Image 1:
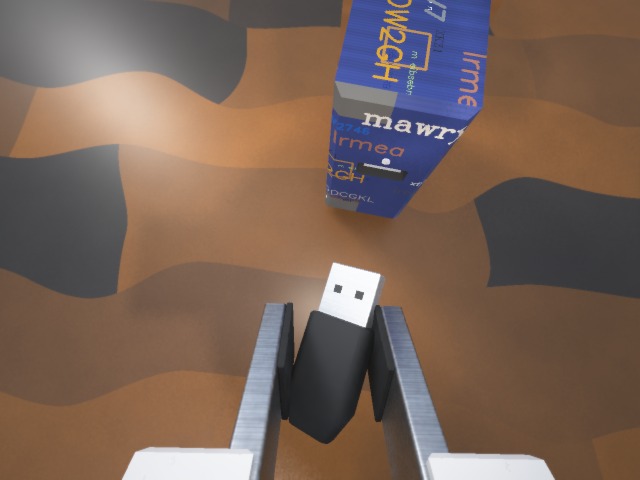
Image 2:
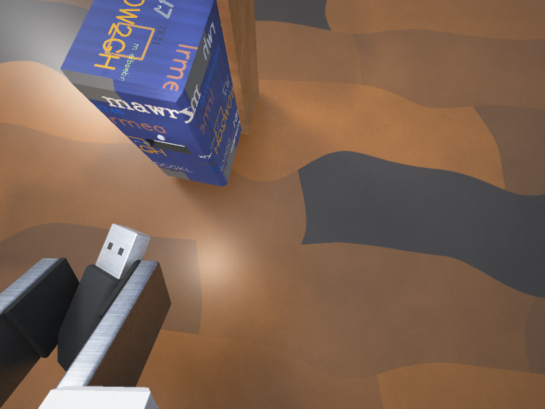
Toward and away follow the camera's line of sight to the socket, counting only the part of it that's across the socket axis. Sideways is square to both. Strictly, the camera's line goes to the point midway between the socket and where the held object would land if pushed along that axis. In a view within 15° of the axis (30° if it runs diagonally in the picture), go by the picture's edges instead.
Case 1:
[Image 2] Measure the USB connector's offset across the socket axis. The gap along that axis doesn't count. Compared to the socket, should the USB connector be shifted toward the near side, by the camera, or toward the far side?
Toward the far side, 0.7 mm.
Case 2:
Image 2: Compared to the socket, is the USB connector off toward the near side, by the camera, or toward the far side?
Toward the near side, 0.7 mm.
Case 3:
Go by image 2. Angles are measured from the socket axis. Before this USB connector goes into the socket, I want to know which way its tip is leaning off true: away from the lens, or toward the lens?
Toward the lens
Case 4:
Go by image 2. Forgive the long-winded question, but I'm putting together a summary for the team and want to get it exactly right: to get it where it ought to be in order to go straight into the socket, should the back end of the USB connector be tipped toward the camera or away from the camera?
Toward
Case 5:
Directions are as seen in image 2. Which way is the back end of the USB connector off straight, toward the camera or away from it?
Away from the camera, by 7°.
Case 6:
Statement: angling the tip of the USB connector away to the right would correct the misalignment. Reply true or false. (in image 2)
false
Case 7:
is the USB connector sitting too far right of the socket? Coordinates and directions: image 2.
no
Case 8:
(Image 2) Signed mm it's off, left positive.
2.2 mm
